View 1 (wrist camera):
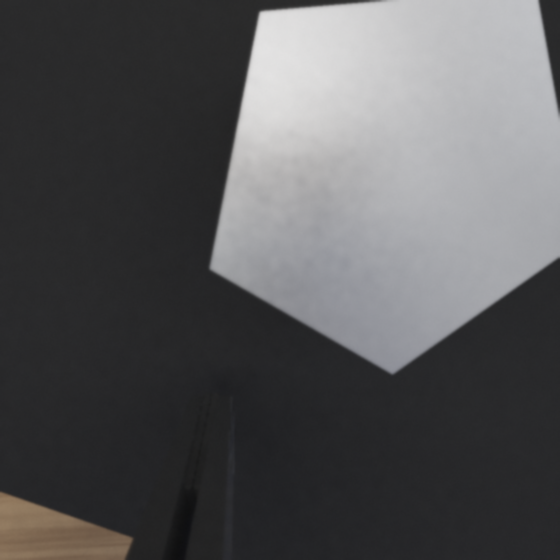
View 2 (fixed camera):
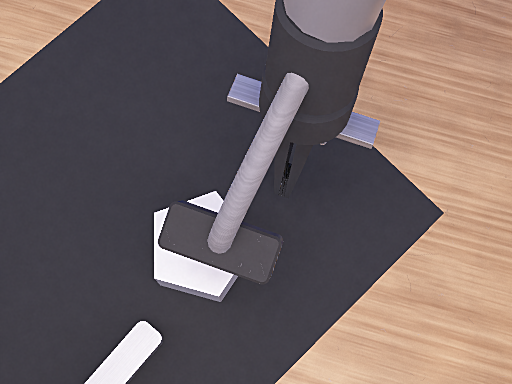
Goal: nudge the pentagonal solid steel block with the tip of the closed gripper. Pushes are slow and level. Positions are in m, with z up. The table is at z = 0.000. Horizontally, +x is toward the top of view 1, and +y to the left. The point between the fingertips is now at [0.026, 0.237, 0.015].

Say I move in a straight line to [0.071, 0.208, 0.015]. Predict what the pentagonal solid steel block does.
It slides along with almost no turn.

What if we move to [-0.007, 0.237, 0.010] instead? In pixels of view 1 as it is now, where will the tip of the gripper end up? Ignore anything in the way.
[220, 483]
